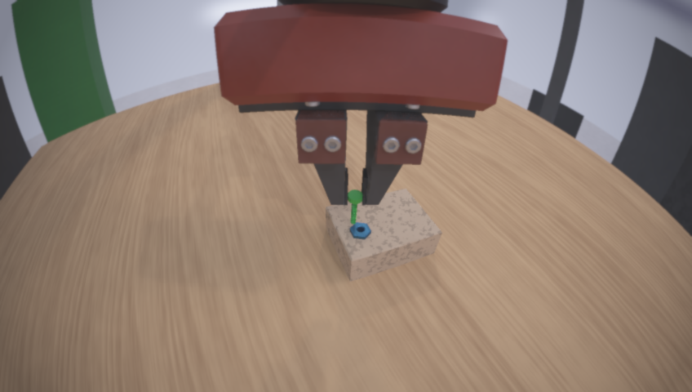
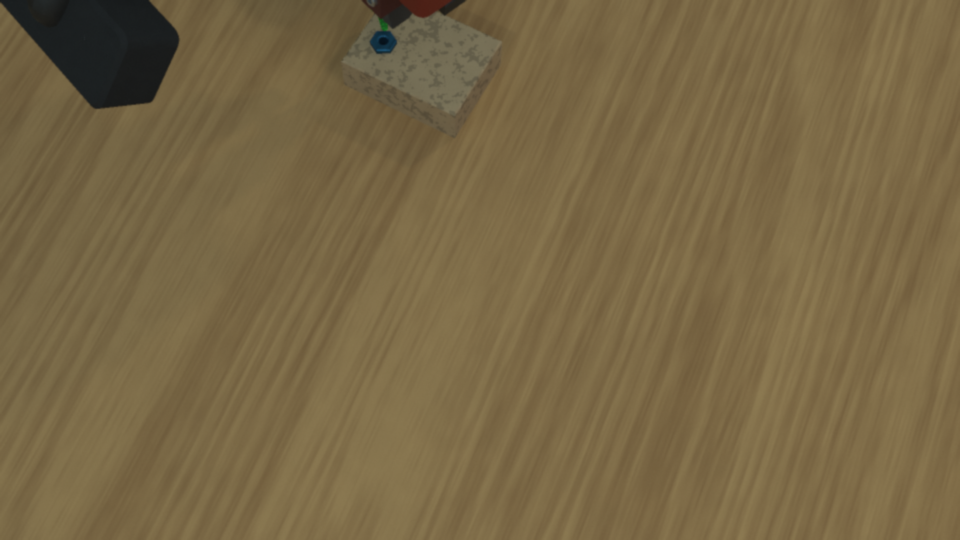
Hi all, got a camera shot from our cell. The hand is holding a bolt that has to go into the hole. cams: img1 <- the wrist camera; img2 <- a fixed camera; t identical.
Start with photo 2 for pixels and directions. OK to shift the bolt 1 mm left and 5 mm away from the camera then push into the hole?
No. That move goes the wrong way. Swing the bolt's top 6 degrees right and 5 degrees away from the camera, pivoting on its lower end. Move the bolt 1 mm left and 5 mm towards the camera. Then guide it straight in.
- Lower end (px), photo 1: (353, 222)
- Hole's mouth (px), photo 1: (360, 228)
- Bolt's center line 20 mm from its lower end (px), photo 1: (355, 196)
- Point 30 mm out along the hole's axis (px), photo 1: (364, 182)
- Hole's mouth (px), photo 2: (383, 40)
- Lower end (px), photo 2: (384, 28)
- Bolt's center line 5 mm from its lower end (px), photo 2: (383, 22)
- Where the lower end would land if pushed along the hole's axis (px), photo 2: (384, 29)
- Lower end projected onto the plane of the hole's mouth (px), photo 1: (353, 223)
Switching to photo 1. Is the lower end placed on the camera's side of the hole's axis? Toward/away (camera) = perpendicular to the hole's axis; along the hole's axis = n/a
No
